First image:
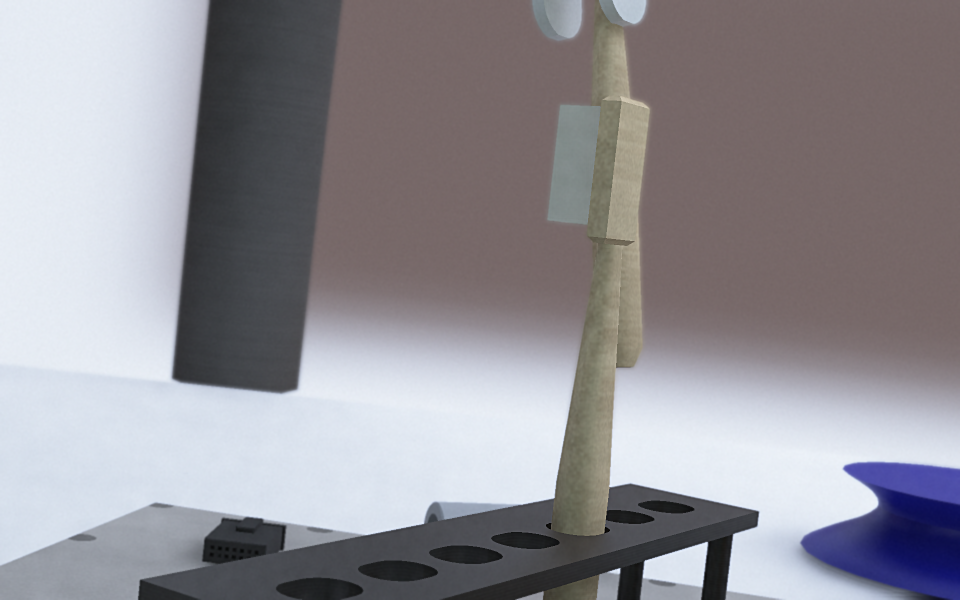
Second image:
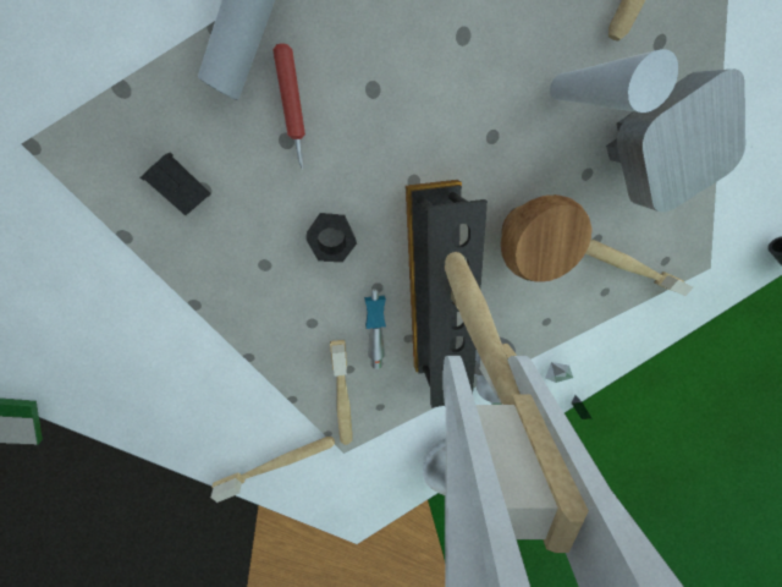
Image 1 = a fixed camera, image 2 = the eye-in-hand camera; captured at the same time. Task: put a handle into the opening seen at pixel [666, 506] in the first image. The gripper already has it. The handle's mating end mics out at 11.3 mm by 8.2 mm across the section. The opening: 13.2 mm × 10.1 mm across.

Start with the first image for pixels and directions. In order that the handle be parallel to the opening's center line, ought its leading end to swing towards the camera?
no

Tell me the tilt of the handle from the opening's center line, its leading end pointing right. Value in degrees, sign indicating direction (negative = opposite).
+8.6

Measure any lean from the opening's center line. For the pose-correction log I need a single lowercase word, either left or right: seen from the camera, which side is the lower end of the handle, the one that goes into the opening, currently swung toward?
right

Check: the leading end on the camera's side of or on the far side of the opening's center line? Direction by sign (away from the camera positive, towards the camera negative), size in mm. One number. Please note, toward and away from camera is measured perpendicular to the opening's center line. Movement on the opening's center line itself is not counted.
+6

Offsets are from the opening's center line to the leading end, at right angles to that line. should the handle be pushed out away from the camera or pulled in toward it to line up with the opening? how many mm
pulled in toward the camera, 6 mm

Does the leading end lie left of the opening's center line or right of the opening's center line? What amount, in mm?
left, 13 mm

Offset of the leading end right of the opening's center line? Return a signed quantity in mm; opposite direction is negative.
-13

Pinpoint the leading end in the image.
(619, 367)

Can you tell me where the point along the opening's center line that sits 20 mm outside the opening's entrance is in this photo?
(677, 409)

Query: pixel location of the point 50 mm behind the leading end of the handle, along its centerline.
(611, 129)

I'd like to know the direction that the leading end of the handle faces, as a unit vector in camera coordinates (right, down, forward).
[0.02, 1.00, -0.09]

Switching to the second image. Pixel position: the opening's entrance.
(461, 236)

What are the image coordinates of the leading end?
(453, 260)

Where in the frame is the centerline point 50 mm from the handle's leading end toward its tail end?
(478, 320)

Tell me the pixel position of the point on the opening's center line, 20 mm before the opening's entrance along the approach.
(476, 250)

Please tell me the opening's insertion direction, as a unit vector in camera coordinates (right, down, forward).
[-0.19, -0.49, 0.85]

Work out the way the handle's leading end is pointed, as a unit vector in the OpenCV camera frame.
[0.00, -0.47, 0.88]

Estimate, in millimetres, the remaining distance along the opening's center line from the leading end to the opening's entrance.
26 mm

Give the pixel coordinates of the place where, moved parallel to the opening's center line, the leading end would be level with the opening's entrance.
(435, 239)

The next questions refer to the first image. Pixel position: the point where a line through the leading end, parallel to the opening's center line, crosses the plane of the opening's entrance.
(605, 493)

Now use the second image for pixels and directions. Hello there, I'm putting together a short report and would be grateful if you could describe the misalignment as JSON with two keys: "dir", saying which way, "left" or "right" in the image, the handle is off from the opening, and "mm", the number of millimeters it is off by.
{"dir": "left", "mm": 14}

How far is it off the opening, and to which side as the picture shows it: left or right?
14 mm to the left
